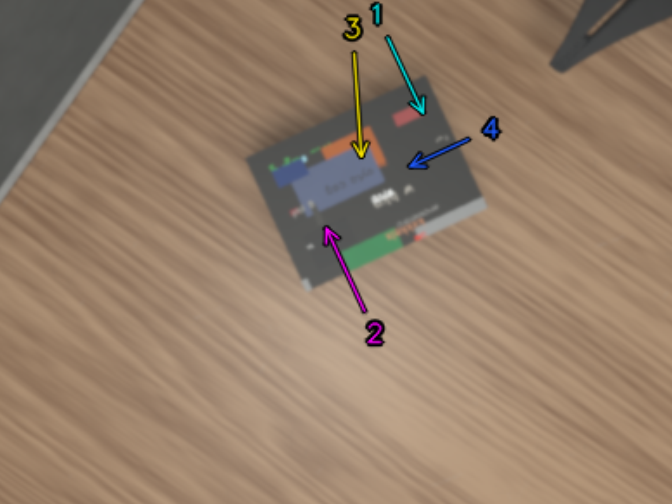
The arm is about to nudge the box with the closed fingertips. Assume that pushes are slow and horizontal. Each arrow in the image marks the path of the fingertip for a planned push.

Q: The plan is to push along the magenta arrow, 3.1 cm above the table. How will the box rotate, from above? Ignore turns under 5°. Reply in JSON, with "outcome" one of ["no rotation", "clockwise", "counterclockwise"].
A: {"outcome": "clockwise"}
